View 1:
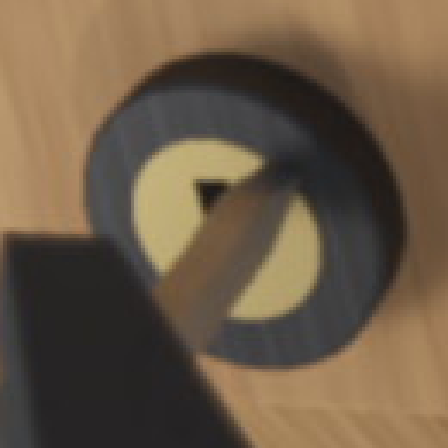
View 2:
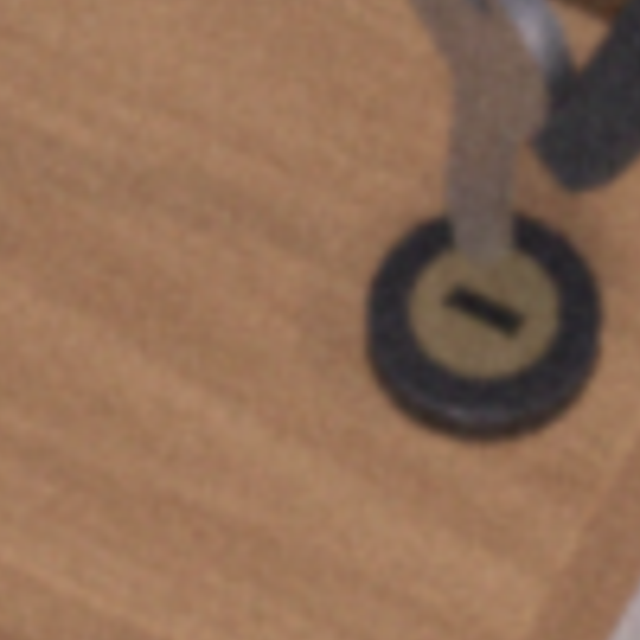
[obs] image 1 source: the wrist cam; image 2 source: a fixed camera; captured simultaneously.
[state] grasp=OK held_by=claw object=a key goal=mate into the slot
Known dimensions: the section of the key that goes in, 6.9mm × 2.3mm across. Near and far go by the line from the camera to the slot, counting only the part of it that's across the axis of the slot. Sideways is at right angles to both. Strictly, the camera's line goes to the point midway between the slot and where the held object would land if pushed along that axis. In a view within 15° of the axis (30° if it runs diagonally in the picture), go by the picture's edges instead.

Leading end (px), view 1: (279, 181)
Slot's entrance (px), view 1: (224, 229)
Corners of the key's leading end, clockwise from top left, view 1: (265, 161), (299, 174), (293, 201), (260, 187)
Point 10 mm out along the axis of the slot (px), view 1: (166, 305)
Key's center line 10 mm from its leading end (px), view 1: (224, 256)
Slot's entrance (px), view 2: (484, 310)
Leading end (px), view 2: (474, 248)
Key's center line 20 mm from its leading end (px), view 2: (481, 139)
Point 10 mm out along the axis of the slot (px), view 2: (488, 257)
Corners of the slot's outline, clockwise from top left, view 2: (454, 281), (528, 316), (514, 339), (440, 304)
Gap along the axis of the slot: 0.1 mm
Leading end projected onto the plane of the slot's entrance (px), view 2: (474, 249)
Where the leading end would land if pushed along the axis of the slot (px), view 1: (280, 180)
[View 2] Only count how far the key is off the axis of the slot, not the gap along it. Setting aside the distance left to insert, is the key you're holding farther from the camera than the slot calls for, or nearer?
Farther
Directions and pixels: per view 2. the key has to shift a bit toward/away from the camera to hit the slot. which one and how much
toward, 6.0 mm
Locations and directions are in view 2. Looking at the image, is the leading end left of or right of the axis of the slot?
Left
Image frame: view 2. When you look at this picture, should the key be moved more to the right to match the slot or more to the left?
right
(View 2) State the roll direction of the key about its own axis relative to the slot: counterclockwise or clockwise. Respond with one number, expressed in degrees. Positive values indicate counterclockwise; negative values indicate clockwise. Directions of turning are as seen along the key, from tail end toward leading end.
-25
